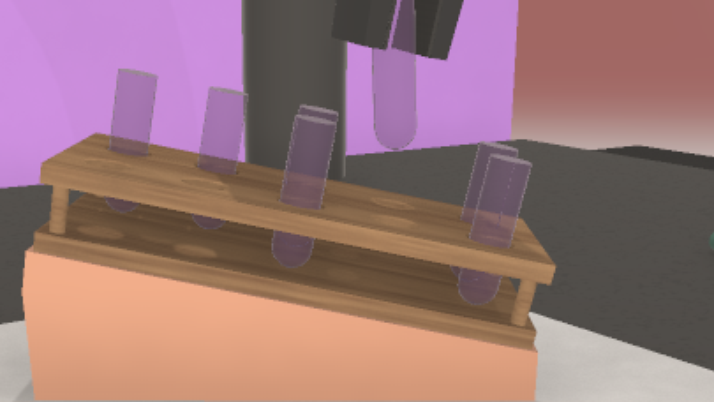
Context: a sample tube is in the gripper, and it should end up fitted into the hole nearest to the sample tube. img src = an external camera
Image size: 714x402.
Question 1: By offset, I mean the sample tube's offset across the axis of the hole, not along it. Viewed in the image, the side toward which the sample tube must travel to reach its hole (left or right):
Right

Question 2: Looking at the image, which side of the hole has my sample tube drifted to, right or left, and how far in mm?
Left, 5 mm

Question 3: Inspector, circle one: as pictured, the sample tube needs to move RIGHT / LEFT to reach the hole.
Right

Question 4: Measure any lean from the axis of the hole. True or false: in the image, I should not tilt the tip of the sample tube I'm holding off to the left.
False

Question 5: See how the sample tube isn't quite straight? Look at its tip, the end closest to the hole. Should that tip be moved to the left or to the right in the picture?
Left

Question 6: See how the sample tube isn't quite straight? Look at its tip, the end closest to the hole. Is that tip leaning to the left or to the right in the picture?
Right
